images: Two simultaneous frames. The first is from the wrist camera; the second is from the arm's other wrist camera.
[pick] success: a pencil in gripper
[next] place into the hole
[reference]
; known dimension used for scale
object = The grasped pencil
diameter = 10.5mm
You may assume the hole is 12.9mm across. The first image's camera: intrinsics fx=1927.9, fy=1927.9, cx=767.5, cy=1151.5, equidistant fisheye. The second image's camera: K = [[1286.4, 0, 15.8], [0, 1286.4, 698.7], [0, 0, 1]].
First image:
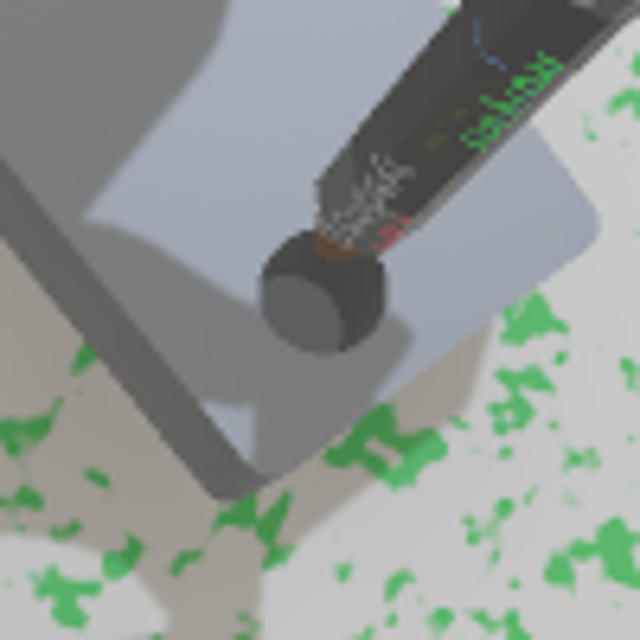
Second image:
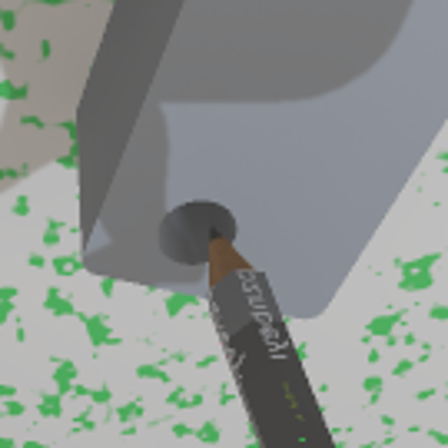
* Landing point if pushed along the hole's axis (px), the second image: (211, 222)
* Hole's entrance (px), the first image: (324, 290)
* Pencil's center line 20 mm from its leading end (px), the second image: (246, 318)
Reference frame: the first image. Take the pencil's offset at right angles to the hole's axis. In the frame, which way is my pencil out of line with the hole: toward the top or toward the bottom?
top
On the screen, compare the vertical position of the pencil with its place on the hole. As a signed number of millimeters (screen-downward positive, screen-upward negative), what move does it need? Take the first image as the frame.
+3.0 mm
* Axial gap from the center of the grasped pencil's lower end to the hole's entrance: 1.7 mm
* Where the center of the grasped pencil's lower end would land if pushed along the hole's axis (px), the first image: (318, 261)
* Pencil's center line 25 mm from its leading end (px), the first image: (404, 164)
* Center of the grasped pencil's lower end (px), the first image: (321, 258)
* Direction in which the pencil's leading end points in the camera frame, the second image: [-0.19, -0.85, 0.48]
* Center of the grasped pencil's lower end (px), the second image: (212, 229)
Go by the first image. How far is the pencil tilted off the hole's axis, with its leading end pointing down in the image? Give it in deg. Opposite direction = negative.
9
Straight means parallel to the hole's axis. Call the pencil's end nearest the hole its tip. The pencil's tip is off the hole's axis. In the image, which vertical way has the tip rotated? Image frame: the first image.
Down
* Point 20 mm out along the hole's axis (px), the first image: (362, 252)
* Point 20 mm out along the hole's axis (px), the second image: (205, 323)
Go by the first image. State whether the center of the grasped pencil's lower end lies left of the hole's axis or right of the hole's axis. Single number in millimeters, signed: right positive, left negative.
-0.6
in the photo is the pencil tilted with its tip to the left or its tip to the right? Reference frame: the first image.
left
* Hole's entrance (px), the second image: (196, 233)
